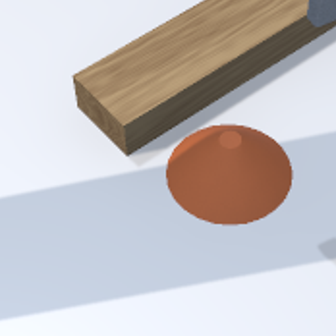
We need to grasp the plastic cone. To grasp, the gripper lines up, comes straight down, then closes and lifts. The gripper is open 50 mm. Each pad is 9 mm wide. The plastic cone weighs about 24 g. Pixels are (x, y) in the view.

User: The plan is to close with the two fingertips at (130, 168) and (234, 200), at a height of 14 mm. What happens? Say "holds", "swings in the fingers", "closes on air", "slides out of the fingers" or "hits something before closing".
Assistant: closes on air
